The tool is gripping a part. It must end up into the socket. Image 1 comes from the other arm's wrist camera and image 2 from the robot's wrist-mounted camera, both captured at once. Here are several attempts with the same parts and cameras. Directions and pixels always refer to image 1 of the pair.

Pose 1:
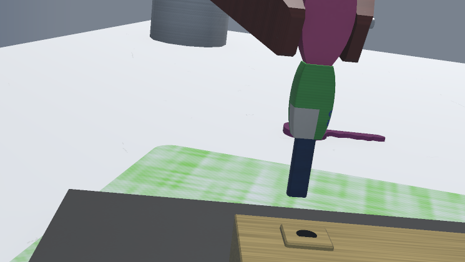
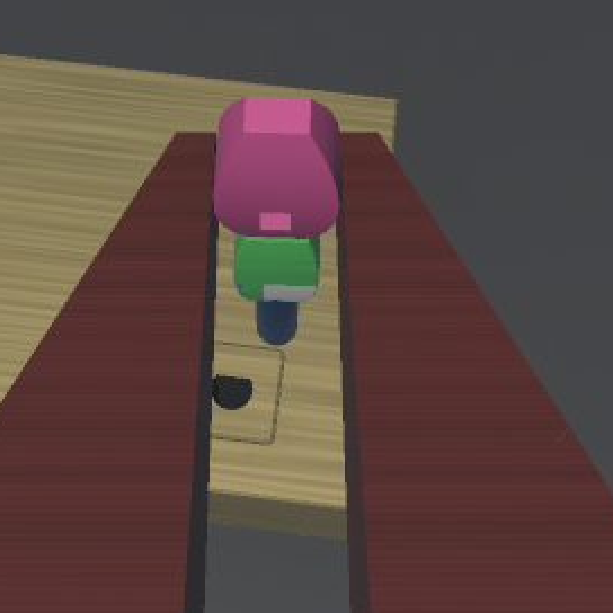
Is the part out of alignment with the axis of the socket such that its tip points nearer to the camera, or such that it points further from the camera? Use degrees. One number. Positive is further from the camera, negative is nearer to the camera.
-0.5

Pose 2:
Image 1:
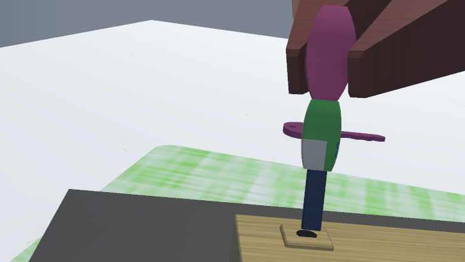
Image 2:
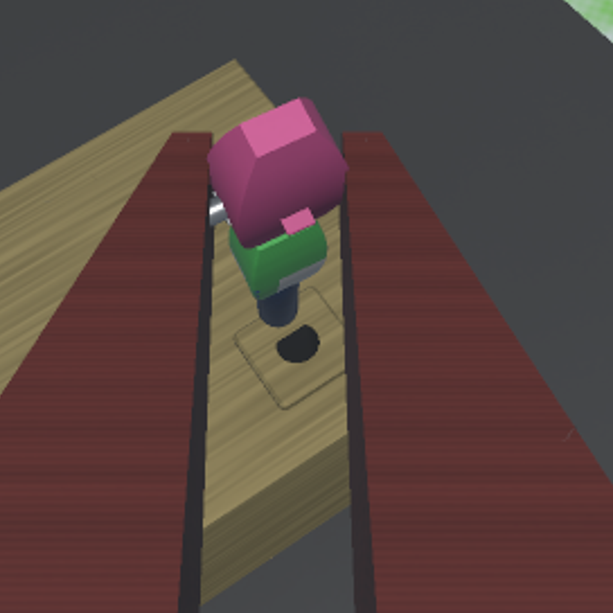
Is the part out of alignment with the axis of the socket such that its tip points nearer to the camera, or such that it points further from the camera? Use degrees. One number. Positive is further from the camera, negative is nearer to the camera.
-15.9

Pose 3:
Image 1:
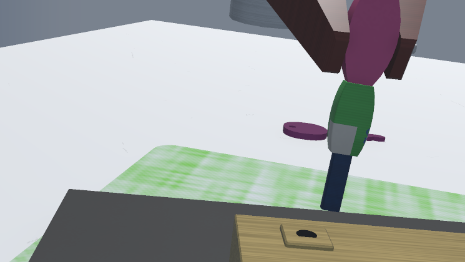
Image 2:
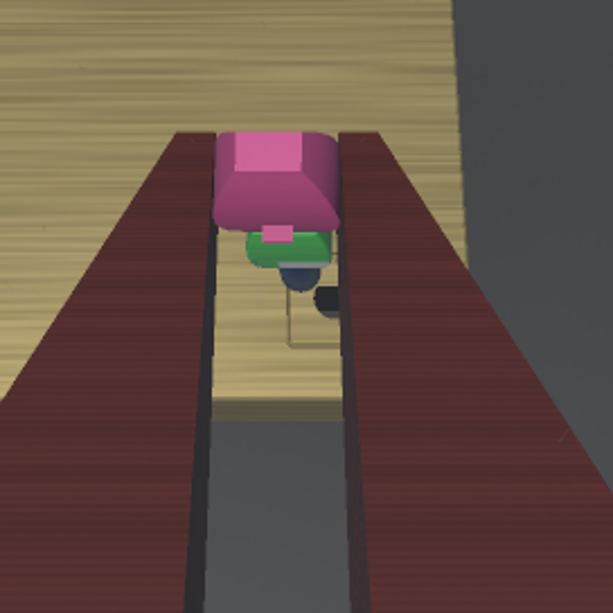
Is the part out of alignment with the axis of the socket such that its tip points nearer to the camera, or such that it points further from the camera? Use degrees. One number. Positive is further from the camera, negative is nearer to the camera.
-4.2

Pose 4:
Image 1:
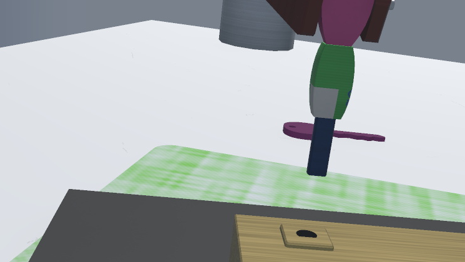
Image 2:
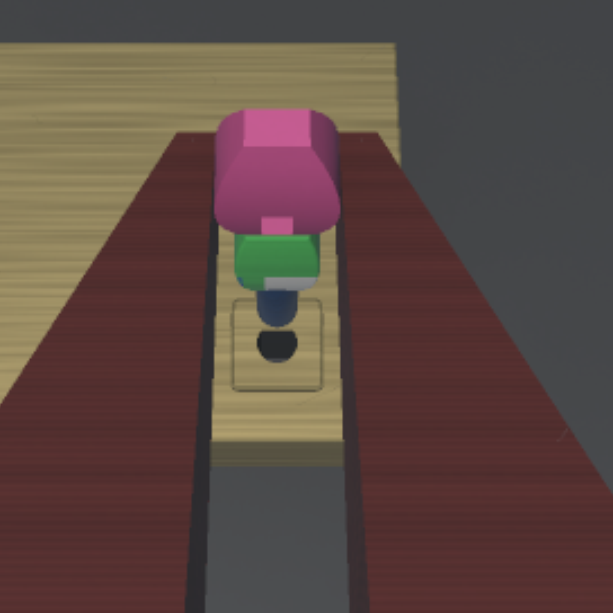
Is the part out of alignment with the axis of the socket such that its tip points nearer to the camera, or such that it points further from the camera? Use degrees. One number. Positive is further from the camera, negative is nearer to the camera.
0.0

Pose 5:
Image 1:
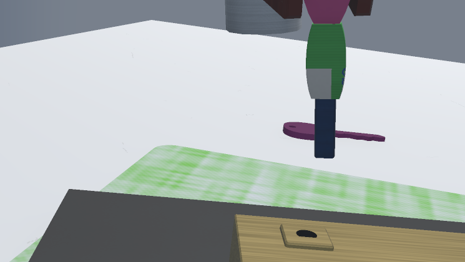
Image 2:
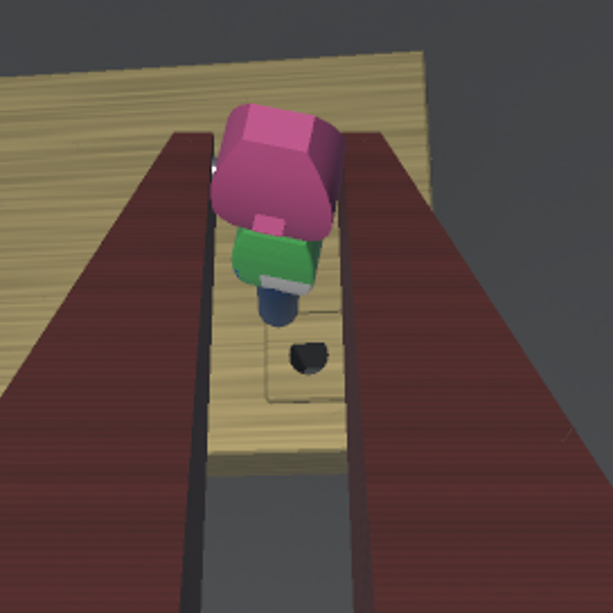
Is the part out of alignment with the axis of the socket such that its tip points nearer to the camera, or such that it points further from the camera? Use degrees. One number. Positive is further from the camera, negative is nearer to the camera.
2.5
